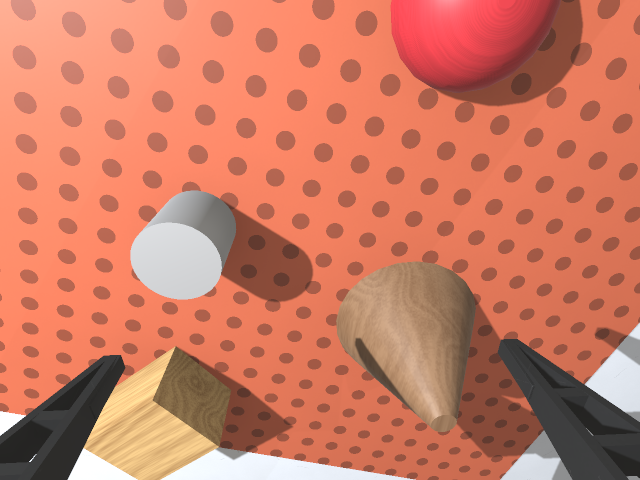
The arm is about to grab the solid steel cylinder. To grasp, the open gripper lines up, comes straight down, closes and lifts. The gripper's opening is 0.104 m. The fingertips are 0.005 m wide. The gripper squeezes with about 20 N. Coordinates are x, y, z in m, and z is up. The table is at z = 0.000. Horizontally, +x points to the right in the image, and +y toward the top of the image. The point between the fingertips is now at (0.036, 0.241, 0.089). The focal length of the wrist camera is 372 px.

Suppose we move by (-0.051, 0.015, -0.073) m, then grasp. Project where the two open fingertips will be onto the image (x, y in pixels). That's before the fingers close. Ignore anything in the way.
(66, 210) and (311, 202)

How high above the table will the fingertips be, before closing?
0.016 m

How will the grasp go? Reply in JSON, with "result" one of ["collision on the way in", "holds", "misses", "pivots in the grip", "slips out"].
{"result": "slips out"}

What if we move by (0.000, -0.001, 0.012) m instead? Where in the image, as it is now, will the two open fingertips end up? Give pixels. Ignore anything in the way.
(102, 401) and (521, 383)

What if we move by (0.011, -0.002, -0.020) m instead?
(185, 317) and (501, 305)

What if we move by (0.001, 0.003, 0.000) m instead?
(124, 353) and (504, 337)

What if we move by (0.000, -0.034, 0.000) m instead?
(149, 440) and (476, 425)

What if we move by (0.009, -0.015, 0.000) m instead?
(166, 399) and (516, 384)

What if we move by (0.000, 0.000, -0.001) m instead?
(125, 358) and (497, 343)
